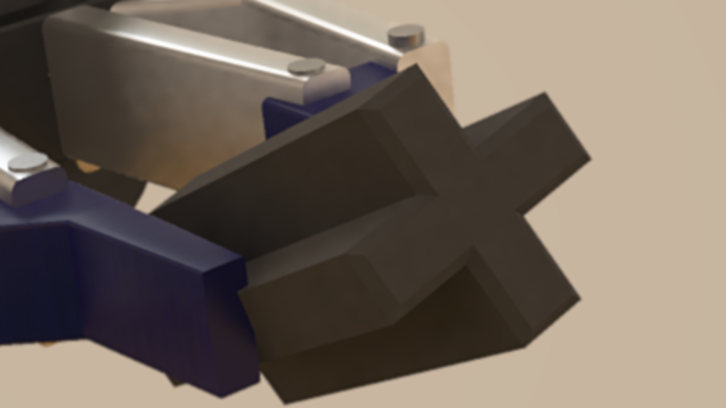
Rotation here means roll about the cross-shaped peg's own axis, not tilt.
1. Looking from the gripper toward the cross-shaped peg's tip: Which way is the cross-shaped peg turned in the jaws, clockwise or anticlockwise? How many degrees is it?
16 degrees clockwise

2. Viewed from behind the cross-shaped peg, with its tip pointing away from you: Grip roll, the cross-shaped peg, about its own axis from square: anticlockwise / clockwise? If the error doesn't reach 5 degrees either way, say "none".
clockwise

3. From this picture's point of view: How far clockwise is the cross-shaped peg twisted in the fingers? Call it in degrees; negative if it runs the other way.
-16

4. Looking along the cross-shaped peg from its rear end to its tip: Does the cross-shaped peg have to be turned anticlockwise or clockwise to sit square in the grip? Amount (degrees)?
16 degrees anticlockwise
